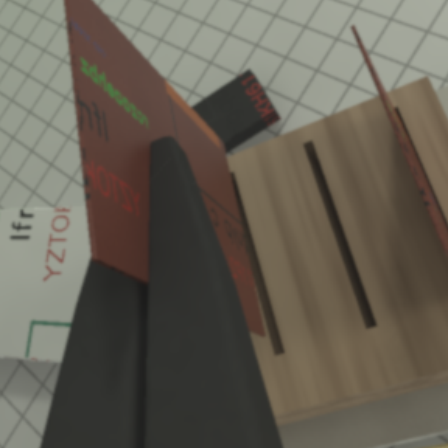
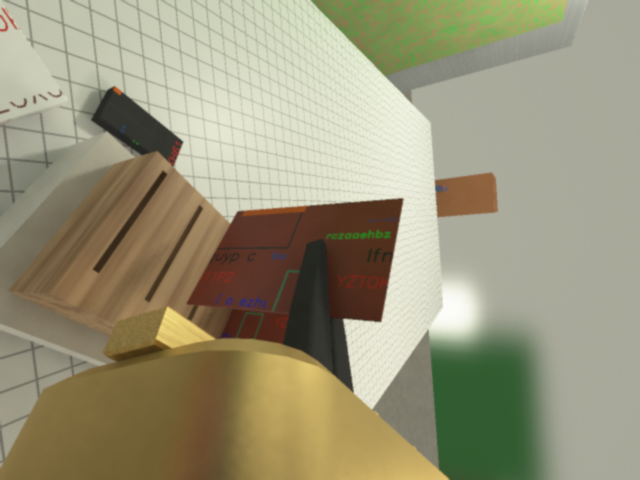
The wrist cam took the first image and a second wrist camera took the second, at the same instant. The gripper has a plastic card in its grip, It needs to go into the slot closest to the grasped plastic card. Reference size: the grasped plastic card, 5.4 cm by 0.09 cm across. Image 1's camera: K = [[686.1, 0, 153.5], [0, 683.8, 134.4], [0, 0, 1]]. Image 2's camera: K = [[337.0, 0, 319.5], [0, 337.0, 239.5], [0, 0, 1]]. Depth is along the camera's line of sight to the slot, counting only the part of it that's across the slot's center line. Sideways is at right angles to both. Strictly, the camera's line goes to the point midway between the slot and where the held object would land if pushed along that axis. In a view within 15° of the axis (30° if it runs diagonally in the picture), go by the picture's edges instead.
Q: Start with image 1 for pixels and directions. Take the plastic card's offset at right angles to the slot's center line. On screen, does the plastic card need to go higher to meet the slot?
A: No
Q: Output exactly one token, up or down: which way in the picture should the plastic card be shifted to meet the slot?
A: down
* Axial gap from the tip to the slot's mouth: 21.6 mm
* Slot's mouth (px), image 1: (253, 257)
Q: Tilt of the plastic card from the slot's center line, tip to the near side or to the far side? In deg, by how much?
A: Far side, 2°
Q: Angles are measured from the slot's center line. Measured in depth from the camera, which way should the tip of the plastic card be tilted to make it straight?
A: Toward the camera
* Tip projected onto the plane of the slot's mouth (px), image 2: (184, 254)
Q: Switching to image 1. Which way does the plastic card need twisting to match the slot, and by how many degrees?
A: Counterclockwise, 3°
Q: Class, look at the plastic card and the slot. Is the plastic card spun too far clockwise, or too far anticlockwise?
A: clockwise
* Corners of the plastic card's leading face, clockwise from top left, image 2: (236, 213), (237, 214), (188, 301), (187, 300)
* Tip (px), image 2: (214, 253)
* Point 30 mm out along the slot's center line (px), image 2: (219, 247)
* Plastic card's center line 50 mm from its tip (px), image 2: (306, 252)
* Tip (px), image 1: (242, 233)
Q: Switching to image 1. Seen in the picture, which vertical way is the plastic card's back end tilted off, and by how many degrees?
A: Up, 3°
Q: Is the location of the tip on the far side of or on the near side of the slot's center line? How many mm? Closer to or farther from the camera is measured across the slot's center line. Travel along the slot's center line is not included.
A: Near side, 3.2 mm
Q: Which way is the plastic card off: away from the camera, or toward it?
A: toward
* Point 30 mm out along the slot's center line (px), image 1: (212, 234)
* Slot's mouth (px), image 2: (176, 249)
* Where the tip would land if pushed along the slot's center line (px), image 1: (269, 250)
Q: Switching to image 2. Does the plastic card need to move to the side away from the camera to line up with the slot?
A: No
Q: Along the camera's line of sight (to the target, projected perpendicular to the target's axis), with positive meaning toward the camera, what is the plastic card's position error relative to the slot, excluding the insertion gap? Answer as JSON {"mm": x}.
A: {"mm": -4.4}
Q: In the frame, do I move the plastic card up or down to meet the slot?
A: up
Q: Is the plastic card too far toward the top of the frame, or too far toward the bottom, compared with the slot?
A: Too far toward the bottom
